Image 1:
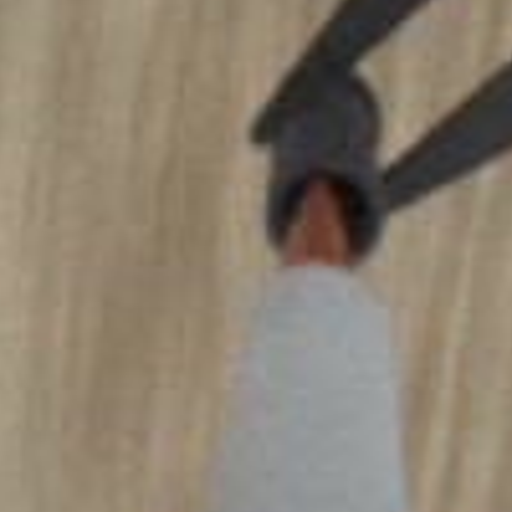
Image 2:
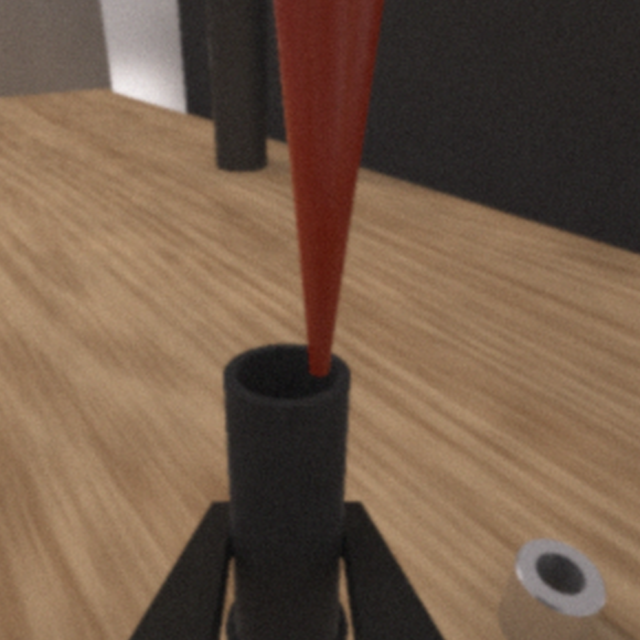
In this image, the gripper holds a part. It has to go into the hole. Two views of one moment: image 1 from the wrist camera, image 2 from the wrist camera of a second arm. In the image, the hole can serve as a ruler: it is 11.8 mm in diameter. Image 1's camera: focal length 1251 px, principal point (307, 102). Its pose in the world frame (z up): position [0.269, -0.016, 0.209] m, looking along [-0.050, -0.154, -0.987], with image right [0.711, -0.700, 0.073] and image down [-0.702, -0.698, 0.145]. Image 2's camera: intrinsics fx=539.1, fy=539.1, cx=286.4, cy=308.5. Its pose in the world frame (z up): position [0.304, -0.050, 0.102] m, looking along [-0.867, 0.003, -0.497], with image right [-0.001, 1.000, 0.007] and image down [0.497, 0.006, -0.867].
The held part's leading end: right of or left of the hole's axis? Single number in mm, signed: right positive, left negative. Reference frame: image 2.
+3.6
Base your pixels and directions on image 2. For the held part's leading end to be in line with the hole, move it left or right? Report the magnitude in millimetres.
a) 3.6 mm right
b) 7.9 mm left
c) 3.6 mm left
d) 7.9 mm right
c
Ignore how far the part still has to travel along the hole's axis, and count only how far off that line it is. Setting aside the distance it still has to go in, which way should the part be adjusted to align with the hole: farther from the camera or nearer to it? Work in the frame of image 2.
Farther
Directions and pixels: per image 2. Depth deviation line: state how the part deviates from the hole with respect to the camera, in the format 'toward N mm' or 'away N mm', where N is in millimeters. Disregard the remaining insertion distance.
toward 2.5 mm
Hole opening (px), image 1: (324, 217)
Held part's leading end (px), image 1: (319, 185)
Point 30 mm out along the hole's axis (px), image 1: (325, 319)
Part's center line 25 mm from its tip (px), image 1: (316, 266)
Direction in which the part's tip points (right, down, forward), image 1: [0.02, -0.25, 0.97]
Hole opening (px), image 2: (286, 371)
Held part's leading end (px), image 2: (319, 371)
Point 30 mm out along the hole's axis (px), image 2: (286, 89)
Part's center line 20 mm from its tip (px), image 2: (324, 185)
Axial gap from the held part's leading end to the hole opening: 1.5 mm
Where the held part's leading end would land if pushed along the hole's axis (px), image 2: (319, 383)
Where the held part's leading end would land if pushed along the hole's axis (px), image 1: (319, 182)
